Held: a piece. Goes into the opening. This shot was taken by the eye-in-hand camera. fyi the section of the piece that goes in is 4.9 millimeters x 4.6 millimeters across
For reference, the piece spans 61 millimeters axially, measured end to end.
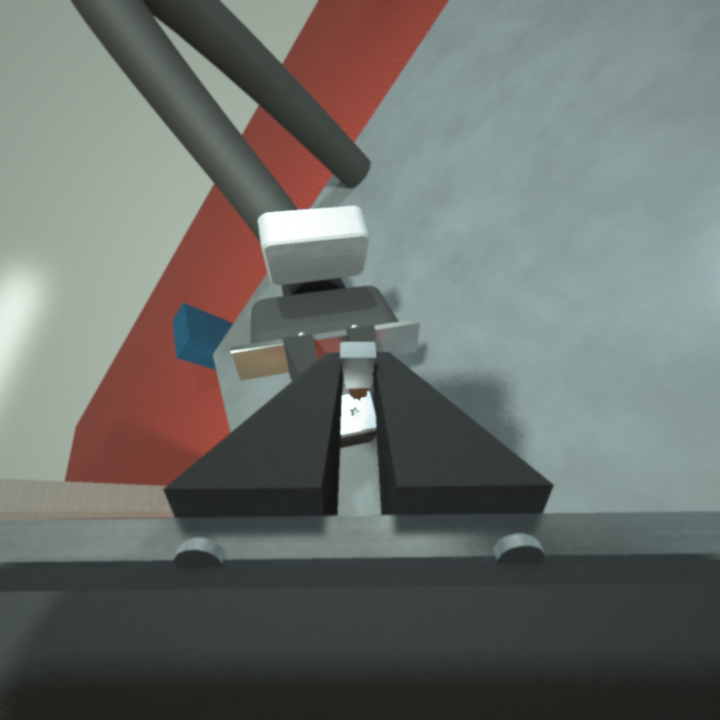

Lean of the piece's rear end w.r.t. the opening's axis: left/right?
Left
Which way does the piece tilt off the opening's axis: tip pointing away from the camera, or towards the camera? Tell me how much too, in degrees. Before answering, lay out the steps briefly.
If it were straight, the piece would be seen about 19° from end-on
It's seen about 10° from end-on
Its rear end leans 19 - 10 = 9° towards the camera, so its tip points away from the camera
=> Away, 9 degrees
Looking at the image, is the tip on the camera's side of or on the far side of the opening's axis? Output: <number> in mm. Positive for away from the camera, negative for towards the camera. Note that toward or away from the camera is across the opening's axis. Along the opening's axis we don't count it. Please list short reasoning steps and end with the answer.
Tip at (358, 396), opening at (354, 412)
Gap along the axis ≈ 18.6 mm
Pushed straight in, it lands at (354, 409)
Its miss has a component of 2.8 px away from the camera
Scale that way ≈ 2.12 px/mm
Offset = 2.8 / 2.12 = 1.3 mm
=> 1.3
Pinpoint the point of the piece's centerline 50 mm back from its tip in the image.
(358, 362)
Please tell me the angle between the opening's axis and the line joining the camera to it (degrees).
16 degrees
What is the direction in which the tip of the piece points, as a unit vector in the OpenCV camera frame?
[0.00, 0.28, 0.96]
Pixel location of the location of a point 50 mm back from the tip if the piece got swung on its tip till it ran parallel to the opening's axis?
(374, 338)
